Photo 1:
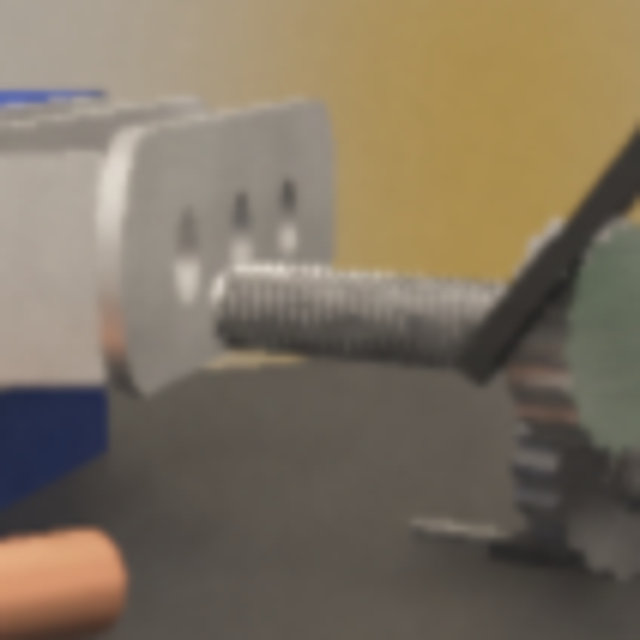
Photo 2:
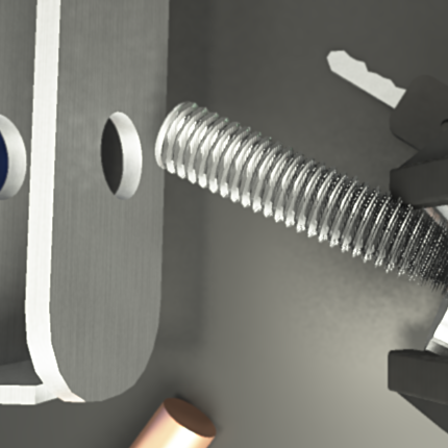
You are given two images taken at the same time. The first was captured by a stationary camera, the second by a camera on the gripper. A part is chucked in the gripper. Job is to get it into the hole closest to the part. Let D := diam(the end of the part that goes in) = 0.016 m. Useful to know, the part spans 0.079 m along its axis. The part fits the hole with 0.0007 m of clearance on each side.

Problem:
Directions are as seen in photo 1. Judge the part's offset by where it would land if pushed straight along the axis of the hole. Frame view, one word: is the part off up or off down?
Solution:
down
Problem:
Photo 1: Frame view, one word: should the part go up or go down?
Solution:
up
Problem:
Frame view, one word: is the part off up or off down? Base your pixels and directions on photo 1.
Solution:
down
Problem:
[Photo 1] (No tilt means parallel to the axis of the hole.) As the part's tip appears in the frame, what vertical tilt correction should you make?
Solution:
Tip tilted down
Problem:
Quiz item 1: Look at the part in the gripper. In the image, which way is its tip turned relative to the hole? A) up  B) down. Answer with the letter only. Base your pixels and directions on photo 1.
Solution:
A
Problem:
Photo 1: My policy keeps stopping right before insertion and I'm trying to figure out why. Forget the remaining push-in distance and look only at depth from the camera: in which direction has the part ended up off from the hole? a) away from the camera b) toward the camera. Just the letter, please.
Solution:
a
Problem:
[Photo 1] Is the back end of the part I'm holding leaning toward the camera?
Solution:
Yes.
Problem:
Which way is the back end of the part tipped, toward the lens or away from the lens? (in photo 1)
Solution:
Toward the lens
